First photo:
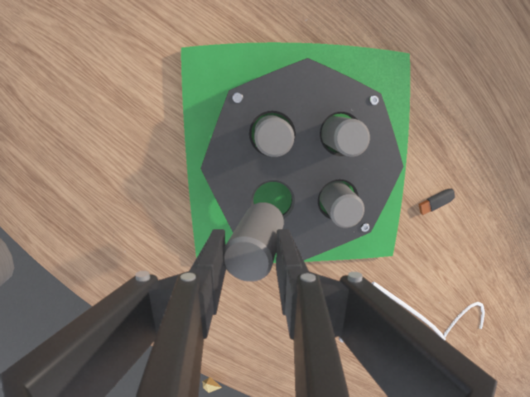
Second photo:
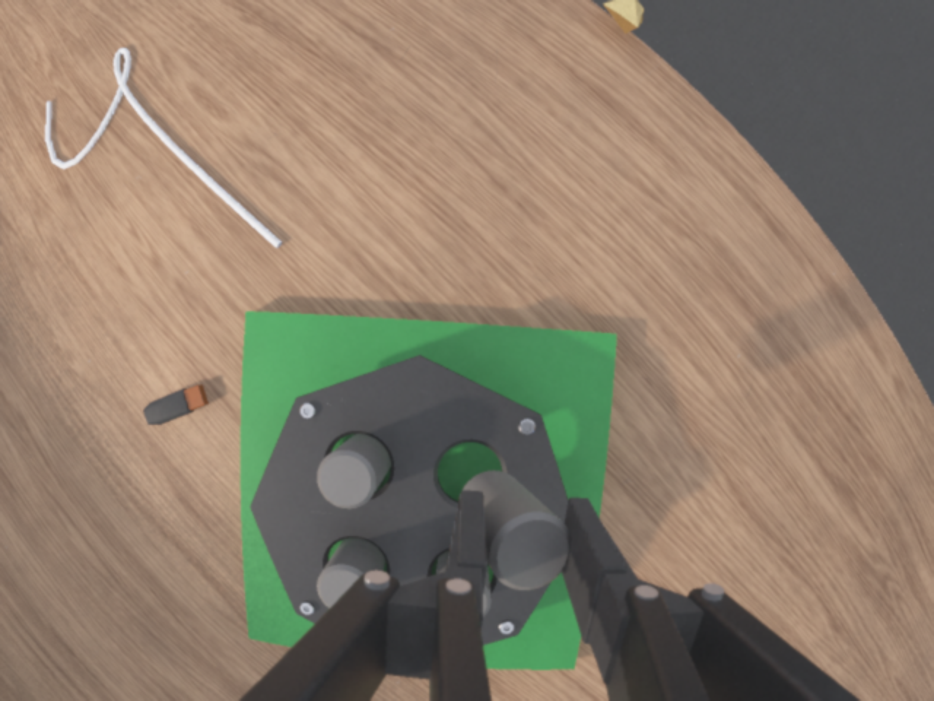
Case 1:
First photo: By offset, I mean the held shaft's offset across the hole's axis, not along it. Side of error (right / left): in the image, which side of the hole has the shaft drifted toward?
Left
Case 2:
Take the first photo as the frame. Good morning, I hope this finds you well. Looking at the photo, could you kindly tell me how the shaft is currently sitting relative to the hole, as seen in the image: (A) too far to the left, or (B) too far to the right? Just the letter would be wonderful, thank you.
A
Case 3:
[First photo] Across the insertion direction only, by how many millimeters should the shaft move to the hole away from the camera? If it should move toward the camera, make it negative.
+1.0 mm
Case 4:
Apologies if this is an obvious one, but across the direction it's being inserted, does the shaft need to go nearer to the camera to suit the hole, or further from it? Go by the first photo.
further
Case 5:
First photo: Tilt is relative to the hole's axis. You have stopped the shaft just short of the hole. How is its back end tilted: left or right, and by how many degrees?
Left, 11°
